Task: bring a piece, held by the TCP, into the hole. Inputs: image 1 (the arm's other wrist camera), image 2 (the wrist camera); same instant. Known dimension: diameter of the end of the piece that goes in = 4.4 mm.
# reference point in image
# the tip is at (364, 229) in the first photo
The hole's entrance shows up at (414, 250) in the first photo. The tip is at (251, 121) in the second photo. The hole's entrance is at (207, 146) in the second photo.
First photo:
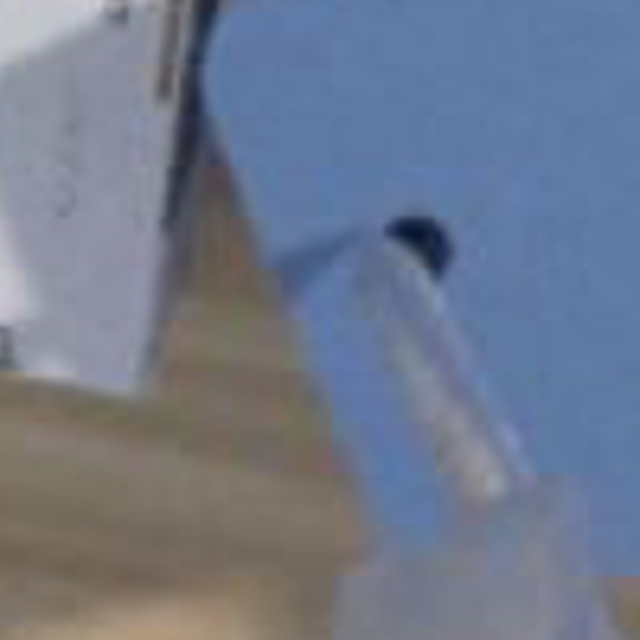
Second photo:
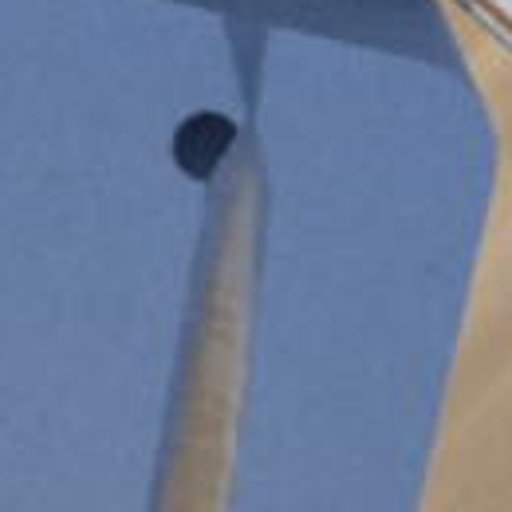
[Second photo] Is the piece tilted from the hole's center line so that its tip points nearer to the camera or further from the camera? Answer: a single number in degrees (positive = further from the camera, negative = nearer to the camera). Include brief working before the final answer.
If it were straight, the piece would be seen about 28° from end-on
It's seen about 40° from end-on
Its back end leans 40 - 28 = 12° further from the camera, so its tip points nearer to the camera
Answer: -12
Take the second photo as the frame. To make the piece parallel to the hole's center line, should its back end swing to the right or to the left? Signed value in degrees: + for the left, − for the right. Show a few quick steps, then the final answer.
Tip at (251, 121)
20 mm back along its center line: (211, 367)
If it were straight, that would be at (281, 301)
The difference has a component of 78.6 px to the left
At about 17.52 px/mm, that's 78.6 / 17.52 = 4.5 mm
Its back end leans asin(4.5 / 20) = 13° that way, so its tip points to the right
Answer: -13
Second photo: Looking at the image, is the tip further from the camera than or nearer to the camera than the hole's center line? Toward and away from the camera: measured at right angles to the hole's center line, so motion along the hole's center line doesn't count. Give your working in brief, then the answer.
The second photo: tip at (251, 121), hole at (207, 146)
The first photo: tip at (364, 229), hole at (414, 250)
Let g be the gap along the axis, d the offset away from the second photo's camera, and s the offset to the right in the second photo
s ≈ 3.2 mm
In the second photo it looks -1.3 mm out along the axis: 0.47 g + 0.88 d - 0.02 s = -1.3
In the first photo it looks -0.8 mm out along the axis: 0.41 g - 0.68 d - 0.61 s = -0.8
Solving: g = 0.3 mm, d = -1.5 mm
Answer: Nearer
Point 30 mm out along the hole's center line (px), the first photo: (380, 474)
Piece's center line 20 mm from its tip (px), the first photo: (439, 379)
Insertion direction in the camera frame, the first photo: [-0.01, -0.43, 0.90]
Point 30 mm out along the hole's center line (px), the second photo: (242, 456)
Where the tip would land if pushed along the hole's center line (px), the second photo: (251, 119)
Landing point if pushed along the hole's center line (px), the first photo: (364, 228)
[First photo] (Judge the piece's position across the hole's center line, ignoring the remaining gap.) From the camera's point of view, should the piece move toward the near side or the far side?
Toward the far side.
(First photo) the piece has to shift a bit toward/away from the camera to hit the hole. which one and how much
away, 1.0 mm
